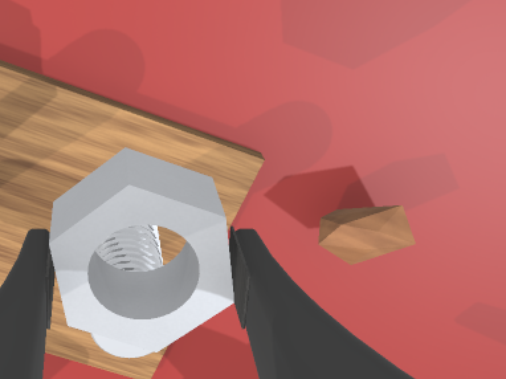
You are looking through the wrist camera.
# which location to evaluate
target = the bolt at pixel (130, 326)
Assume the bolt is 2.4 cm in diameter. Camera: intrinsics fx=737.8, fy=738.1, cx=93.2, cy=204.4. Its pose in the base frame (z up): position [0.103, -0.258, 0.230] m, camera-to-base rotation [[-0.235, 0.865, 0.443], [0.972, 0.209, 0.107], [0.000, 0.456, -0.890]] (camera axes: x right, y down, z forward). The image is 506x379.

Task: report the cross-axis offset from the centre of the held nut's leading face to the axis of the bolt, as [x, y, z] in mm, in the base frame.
[35.8, 7.9, 0.0]
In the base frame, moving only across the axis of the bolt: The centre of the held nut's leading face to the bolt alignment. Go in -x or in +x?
+x
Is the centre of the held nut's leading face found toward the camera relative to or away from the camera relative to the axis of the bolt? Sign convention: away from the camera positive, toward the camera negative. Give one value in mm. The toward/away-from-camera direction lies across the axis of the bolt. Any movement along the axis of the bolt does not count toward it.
-36.4
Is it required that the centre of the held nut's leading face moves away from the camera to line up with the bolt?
Yes
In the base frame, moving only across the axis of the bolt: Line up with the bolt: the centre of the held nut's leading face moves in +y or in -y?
+y
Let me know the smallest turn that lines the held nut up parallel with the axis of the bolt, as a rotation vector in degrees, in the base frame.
[0, 0, 0]
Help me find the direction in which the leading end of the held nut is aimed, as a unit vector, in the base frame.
[0.00, 0.00, -1.00]
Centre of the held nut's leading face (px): (138, 229)
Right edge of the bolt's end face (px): (169, 323)
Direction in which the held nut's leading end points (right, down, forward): [0.00, -0.46, 0.89]
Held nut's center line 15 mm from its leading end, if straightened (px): (142, 261)
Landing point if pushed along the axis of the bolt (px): (136, 211)
